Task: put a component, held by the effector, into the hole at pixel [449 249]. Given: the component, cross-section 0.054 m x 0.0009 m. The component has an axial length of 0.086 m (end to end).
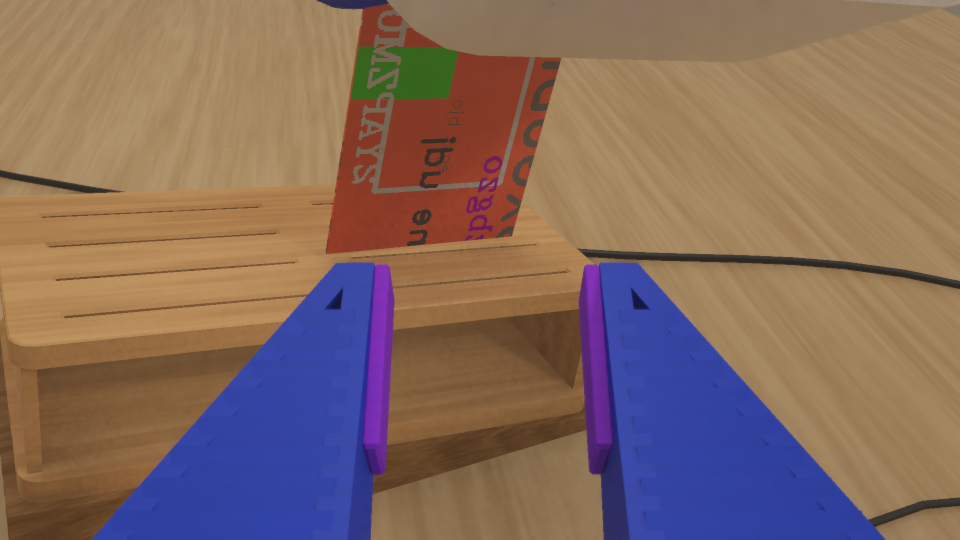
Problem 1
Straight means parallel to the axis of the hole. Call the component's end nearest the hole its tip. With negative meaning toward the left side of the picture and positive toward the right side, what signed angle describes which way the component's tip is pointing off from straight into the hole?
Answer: -3.7°
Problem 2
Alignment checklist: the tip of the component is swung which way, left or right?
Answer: left
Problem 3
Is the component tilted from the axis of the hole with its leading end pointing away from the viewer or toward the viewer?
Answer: Away
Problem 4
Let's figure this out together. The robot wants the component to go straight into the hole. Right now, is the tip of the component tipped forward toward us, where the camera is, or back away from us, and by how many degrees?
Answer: Back away from us, 7.5 degrees.
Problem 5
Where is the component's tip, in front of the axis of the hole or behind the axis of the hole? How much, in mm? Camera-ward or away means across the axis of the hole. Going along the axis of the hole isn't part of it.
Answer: 3.3 mm in front
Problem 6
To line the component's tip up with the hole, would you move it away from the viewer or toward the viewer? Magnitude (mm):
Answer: 3.3 mm away
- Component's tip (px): [423, 244]
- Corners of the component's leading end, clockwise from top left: [330, 252], [505, 235], [507, 237], [331, 254]
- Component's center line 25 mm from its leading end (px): [441, 162]
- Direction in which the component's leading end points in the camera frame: [-0.21, 0.81, 0.55]
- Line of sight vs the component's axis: 57.2 degrees
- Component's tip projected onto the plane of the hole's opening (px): [422, 250]
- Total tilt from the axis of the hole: 8.4 degrees
